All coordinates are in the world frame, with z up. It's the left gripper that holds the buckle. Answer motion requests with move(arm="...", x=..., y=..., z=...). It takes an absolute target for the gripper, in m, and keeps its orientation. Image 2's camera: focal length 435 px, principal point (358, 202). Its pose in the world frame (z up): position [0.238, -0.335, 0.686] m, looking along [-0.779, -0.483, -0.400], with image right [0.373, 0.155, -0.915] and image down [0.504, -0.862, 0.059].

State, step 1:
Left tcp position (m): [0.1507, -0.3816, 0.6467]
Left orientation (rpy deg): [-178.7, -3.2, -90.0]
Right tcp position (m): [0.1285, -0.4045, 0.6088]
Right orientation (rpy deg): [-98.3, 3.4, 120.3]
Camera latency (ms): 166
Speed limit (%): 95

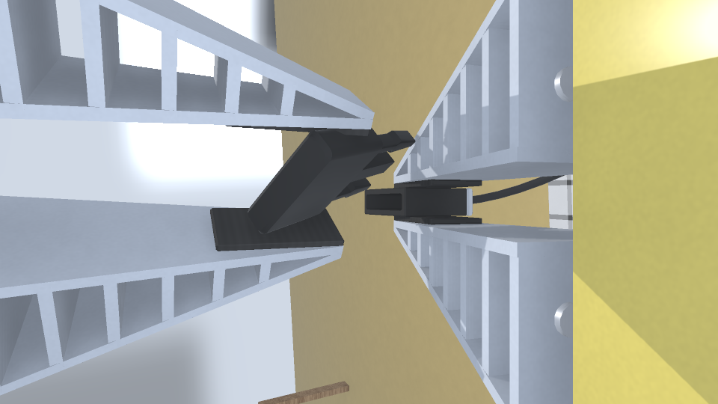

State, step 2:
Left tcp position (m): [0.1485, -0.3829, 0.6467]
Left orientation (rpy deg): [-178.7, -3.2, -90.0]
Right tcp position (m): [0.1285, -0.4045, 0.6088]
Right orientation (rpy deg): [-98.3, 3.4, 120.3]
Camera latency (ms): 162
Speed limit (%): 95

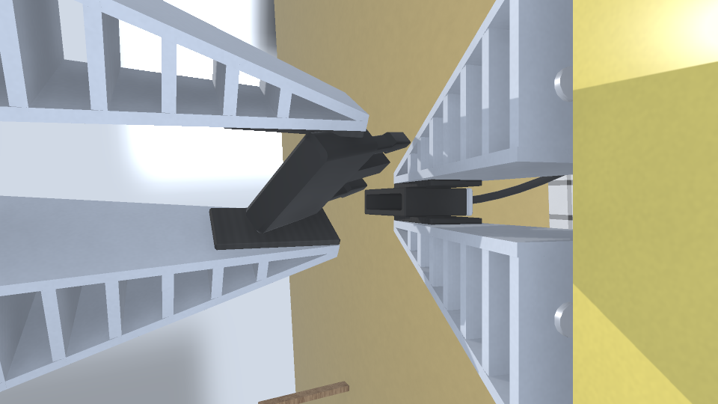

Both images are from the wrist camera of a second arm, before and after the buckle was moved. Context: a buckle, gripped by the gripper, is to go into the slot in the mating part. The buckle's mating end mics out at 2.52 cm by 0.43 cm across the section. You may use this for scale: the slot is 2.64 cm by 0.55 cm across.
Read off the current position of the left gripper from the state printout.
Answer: [0.1485, -0.3829, 0.6467]
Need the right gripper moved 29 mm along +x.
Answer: move(arm="right", x=0.1575, y=-0.4045, z=0.6088)
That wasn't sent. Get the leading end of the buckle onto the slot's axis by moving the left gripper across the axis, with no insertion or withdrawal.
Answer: move(arm="left", x=0.1418, y=-0.4006, z=0.6475)
